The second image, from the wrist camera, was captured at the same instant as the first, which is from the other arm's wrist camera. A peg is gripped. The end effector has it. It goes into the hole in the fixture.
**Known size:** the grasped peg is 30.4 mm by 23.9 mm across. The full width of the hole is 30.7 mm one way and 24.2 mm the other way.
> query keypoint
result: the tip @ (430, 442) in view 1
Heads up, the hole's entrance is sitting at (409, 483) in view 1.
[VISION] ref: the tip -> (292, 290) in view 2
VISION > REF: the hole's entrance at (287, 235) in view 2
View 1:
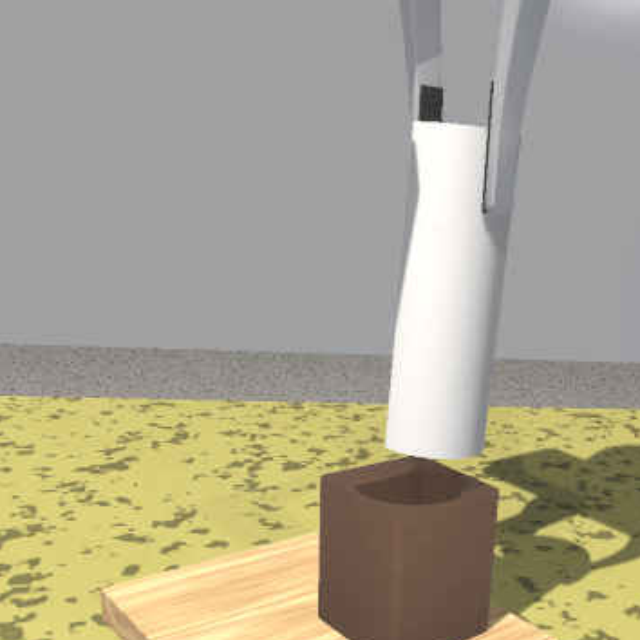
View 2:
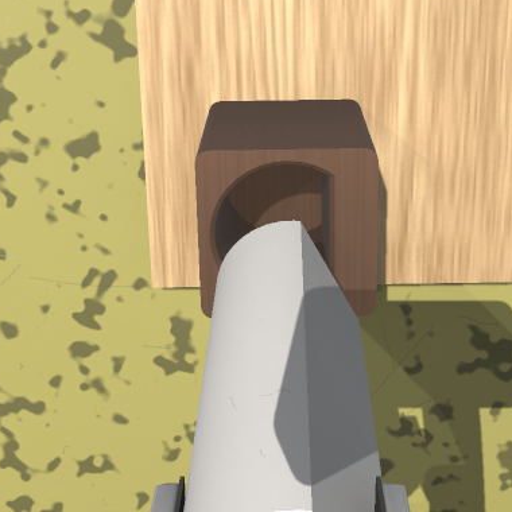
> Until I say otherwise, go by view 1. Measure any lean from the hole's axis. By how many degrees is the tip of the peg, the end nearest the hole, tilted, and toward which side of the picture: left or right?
2° to the left
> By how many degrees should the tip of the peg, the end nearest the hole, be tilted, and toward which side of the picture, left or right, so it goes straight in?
2° to the right
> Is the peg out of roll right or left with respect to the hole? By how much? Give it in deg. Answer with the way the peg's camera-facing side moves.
Right, 28°
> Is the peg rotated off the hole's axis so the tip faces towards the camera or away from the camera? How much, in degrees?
Towards, 1°
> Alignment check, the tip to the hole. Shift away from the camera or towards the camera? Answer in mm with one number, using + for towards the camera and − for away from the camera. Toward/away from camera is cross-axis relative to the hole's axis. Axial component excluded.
+5.5
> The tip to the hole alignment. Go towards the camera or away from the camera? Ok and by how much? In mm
Towards, 5.5 mm
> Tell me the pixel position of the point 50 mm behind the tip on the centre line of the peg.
(448, 265)
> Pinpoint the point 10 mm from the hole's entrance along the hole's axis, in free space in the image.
(411, 449)
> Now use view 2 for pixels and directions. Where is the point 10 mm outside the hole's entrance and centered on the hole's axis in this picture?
(288, 253)
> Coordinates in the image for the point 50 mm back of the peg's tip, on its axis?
(294, 439)
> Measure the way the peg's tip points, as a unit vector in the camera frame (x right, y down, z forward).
[0.00, -0.34, 0.94]
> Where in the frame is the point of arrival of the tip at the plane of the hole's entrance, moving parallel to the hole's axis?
(291, 269)
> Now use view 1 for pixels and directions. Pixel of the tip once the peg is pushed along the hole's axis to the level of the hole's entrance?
(428, 477)
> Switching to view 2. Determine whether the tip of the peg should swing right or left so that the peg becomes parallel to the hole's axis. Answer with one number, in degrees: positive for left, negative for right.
+1
